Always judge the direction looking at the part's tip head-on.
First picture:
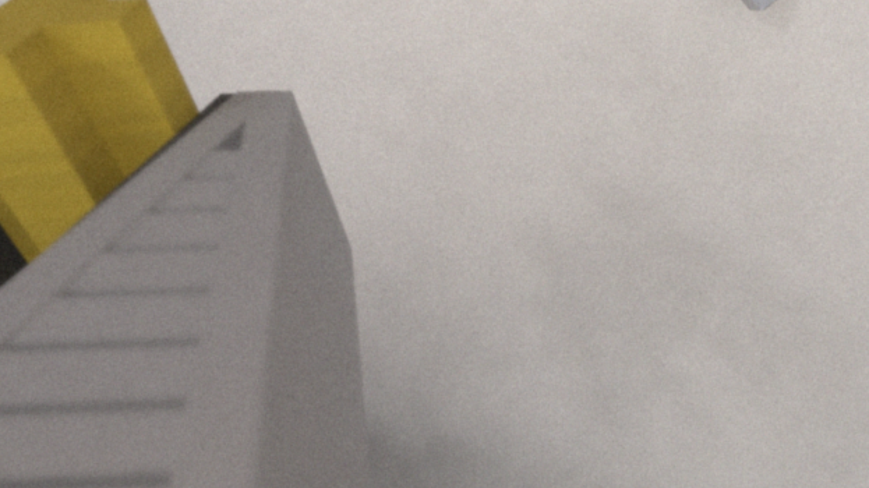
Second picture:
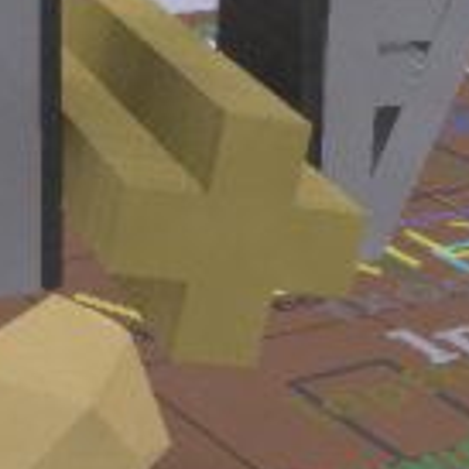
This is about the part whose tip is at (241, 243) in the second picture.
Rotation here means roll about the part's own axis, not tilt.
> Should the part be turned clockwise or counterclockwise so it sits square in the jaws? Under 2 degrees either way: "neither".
Counterclockwise
